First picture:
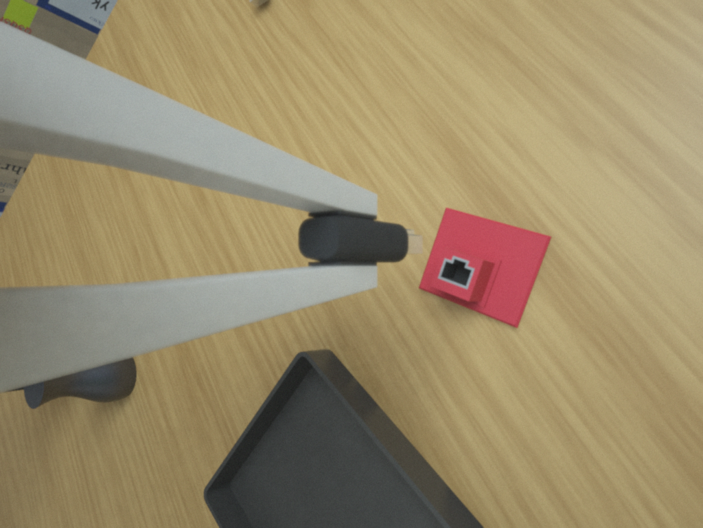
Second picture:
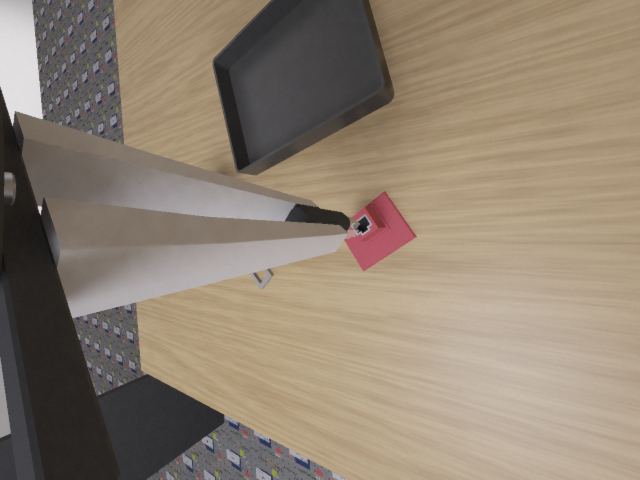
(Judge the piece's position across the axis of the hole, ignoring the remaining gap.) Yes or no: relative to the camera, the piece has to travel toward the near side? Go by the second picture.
No

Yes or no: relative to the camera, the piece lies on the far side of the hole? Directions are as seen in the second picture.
No

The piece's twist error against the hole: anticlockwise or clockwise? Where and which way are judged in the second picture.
The twist error is anticlockwise.

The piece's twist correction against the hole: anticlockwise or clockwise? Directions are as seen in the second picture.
The twist correction is clockwise.

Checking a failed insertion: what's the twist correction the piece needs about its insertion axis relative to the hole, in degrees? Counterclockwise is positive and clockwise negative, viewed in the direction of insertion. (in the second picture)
-19°

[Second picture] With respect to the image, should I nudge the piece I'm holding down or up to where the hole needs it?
up
